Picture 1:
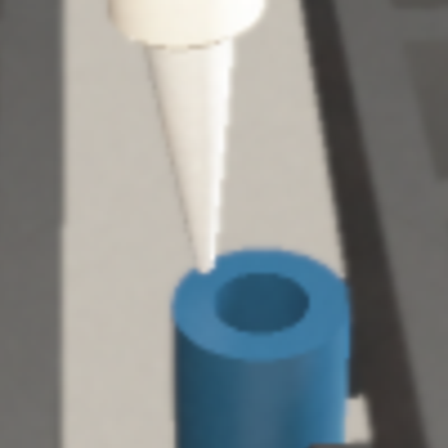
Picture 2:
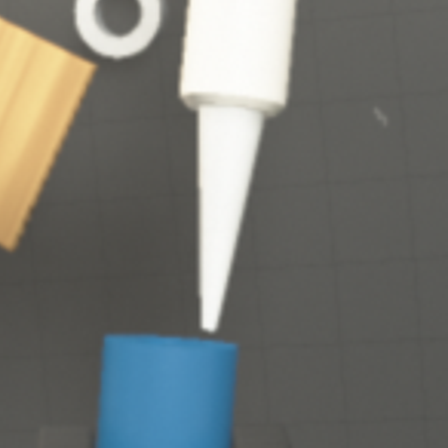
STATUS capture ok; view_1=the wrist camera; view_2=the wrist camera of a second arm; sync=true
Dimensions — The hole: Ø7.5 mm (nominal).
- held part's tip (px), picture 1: [204, 267]
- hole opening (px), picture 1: [260, 302]
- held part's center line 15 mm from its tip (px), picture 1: [192, 111]
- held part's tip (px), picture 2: [208, 328]
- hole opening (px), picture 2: [171, 342]
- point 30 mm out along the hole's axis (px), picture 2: [190, 53]
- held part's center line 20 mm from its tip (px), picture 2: [228, 141]
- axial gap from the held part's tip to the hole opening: 1 mm
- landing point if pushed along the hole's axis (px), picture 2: [207, 342]
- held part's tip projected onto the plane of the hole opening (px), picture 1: [204, 280]

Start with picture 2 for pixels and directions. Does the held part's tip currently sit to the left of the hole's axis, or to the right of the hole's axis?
right

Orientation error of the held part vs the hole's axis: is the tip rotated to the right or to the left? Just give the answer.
left

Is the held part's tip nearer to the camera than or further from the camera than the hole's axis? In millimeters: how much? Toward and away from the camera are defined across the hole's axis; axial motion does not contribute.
4 mm further

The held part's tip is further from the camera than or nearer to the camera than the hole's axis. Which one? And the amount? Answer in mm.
4 mm further

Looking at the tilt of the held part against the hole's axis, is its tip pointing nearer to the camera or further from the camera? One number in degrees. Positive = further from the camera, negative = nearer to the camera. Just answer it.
-2.3

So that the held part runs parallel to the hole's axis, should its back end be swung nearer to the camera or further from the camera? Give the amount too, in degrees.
2.3 deg nearer
